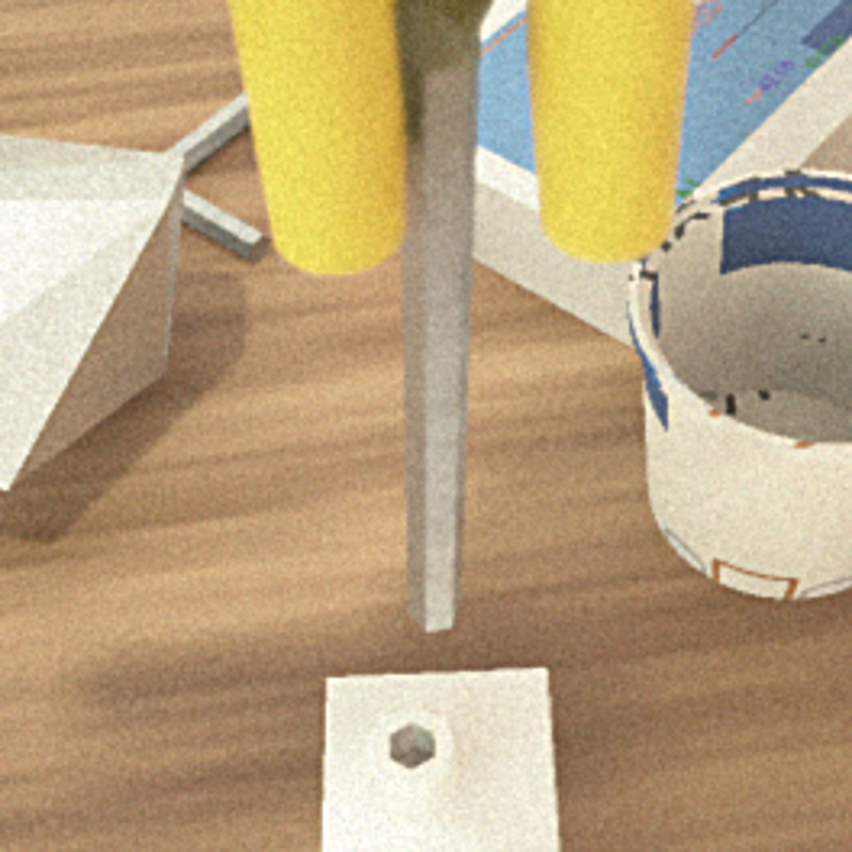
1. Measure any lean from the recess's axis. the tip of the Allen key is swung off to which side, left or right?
left
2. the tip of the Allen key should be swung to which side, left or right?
right
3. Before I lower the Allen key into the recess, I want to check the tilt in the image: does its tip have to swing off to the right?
Yes
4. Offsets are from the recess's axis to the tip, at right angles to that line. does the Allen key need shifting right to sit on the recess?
no
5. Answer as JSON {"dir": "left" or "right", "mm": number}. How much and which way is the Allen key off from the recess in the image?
{"dir": "right", "mm": 3.8}
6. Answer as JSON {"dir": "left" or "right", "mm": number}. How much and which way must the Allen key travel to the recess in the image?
{"dir": "left", "mm": 3.8}
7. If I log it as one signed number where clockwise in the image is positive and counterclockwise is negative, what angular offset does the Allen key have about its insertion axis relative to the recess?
20°
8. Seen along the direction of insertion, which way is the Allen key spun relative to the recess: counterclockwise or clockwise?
It's spun clockwise.
